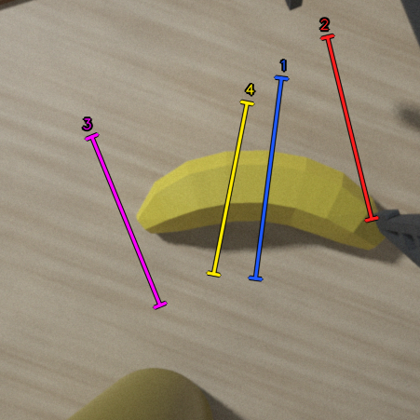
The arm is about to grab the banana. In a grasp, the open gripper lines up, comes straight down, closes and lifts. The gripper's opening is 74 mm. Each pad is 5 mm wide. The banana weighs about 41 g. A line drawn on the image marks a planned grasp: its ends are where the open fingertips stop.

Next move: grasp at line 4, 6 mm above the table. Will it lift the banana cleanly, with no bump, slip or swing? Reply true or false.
true
